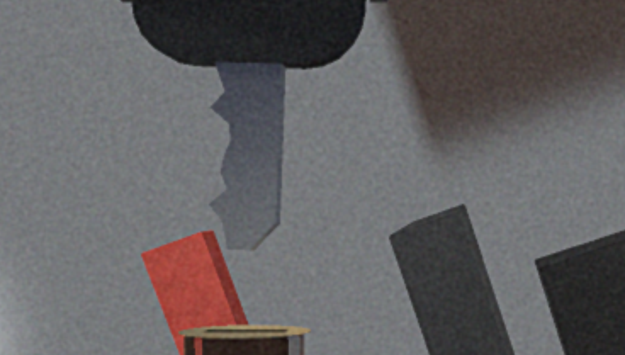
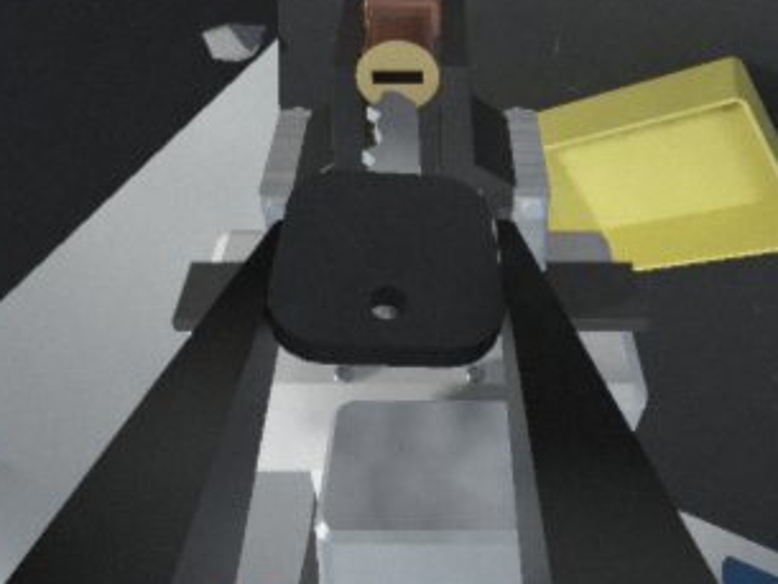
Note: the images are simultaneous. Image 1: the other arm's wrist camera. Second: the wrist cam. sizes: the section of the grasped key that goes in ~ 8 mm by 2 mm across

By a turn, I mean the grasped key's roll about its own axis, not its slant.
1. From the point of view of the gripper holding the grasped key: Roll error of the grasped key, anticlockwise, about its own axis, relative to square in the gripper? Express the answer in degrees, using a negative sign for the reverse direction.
-7

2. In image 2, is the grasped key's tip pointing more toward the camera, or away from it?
Away
